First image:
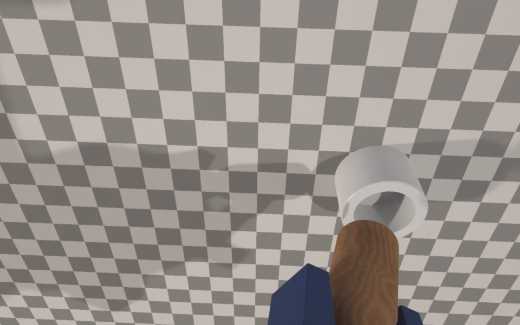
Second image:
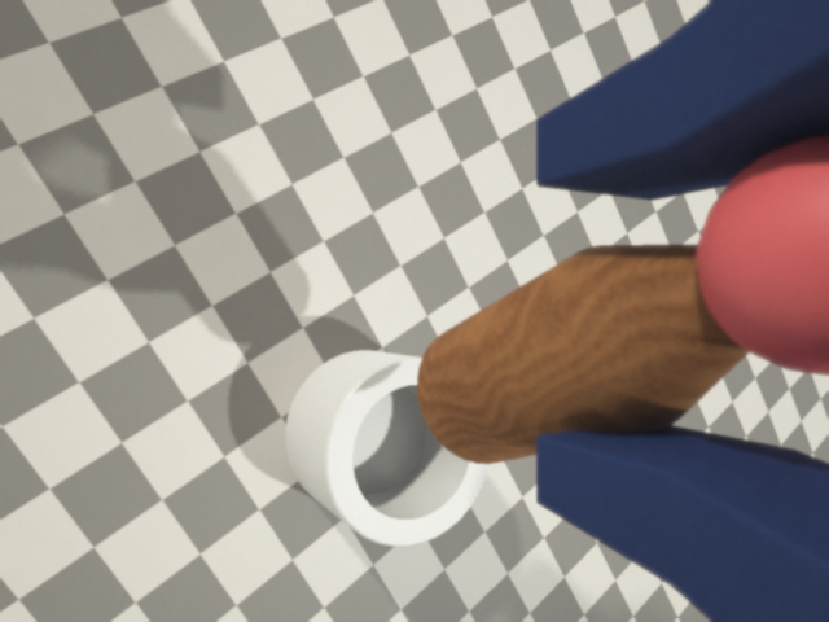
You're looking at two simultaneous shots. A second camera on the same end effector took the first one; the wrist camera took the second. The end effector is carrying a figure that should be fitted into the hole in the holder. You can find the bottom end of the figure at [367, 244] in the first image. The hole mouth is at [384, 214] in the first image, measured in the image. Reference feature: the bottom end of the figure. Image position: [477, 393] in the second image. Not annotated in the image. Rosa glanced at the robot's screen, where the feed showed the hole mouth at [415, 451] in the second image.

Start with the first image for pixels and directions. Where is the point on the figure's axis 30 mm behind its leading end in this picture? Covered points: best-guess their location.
[358, 312]
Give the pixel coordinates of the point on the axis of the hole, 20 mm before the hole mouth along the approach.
[396, 255]
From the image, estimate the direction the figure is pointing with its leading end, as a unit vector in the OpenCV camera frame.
[0.30, -0.44, 0.85]
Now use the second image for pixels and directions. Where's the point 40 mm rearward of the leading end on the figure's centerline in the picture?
[714, 300]
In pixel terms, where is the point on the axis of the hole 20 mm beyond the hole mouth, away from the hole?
[480, 479]
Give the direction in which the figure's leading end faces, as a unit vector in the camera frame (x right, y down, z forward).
[-0.44, 0.32, 0.84]
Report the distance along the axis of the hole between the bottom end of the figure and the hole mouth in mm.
20.4 mm
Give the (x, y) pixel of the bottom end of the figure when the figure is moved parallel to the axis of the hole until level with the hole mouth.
[411, 379]
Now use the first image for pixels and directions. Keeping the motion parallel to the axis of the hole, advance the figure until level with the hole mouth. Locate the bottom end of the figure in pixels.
[357, 201]
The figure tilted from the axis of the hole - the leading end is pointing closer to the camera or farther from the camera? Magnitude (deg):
farther, 15°
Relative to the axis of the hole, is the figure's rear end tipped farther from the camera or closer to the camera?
closer
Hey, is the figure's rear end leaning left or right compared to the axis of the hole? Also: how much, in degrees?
left, 11°
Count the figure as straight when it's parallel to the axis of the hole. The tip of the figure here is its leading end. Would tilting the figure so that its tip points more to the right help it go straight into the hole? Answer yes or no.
no
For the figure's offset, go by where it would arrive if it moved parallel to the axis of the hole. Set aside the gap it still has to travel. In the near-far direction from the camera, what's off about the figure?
It's too near the camera.
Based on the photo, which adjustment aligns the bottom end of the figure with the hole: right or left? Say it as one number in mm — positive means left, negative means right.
-8.3
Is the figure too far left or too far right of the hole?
left
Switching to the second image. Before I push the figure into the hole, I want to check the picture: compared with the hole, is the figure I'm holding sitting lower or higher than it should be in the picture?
higher
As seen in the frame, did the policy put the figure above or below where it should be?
Above
